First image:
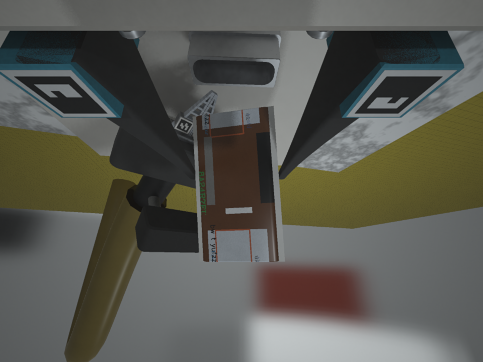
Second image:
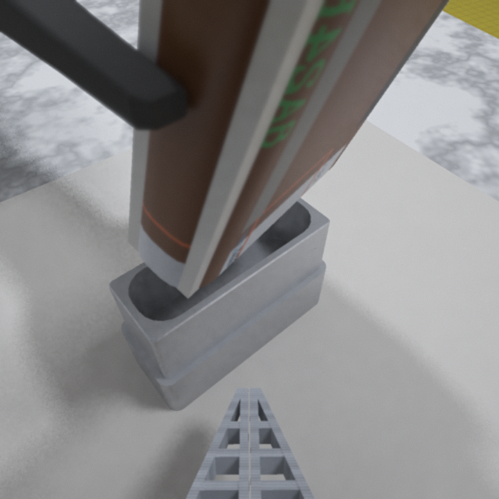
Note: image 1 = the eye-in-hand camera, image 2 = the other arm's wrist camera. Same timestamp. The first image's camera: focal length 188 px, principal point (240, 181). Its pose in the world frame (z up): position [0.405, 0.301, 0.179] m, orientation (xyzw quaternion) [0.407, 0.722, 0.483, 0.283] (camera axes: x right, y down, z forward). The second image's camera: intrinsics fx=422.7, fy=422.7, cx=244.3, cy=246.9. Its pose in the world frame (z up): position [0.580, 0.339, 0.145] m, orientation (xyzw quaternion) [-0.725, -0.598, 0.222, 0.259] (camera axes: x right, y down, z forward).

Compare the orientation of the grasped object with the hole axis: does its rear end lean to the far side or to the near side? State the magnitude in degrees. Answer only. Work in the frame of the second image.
Near side, 12°

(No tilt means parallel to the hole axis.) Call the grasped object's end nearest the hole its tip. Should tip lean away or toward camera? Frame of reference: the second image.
toward

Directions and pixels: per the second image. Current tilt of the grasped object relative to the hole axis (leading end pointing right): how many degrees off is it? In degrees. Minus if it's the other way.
-15

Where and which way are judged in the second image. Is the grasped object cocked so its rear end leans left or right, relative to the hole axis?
Right

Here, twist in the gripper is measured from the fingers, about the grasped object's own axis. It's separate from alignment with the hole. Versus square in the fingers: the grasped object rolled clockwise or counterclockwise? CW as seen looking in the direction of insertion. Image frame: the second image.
Counterclockwise

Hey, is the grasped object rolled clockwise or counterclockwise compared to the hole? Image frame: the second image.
Counterclockwise

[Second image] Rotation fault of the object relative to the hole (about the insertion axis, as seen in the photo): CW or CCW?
CCW

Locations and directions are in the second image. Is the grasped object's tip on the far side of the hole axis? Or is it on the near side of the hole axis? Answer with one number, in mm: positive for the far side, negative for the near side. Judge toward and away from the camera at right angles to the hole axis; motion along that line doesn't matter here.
-8.9

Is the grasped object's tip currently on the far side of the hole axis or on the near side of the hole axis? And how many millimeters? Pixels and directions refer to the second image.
Near side, 8.9 mm

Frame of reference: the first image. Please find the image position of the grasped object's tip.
(233, 115)

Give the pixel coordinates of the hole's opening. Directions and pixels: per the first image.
(234, 73)

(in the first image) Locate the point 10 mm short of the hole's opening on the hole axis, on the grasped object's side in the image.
(233, 82)

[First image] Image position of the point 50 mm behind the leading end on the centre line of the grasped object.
(237, 180)

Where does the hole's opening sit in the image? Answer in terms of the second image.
(225, 250)

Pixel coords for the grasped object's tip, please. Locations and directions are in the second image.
(250, 191)

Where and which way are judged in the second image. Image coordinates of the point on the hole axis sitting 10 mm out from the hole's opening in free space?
(224, 227)

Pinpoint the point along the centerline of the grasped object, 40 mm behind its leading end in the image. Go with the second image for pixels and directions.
(321, 39)

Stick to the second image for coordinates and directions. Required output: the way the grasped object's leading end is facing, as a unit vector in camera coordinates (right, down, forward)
[-0.26, 0.46, 0.85]

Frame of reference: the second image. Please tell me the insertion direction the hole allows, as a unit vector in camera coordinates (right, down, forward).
[0.01, 0.64, 0.77]

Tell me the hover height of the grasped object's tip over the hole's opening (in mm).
31.9 mm

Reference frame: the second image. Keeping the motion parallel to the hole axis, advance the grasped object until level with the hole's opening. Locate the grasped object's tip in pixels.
(250, 272)

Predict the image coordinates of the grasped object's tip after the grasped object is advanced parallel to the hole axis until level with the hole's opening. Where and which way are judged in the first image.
(234, 85)

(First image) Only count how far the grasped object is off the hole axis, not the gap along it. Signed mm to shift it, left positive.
0.7 mm

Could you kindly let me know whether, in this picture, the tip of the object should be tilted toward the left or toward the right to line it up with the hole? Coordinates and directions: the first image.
The tip should be tilted toward the right.

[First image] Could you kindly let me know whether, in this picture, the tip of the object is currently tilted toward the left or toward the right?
The tip is tilted toward the left.
